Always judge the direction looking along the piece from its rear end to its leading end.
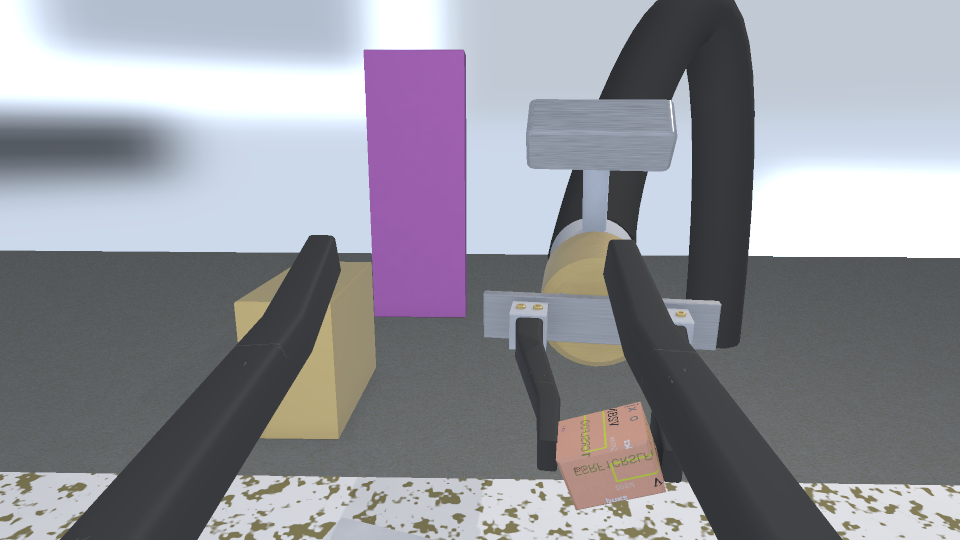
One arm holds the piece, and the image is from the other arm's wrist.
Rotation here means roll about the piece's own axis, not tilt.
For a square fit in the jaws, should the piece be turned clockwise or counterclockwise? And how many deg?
21 degrees counterclockwise
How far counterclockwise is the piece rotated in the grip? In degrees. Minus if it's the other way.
-21
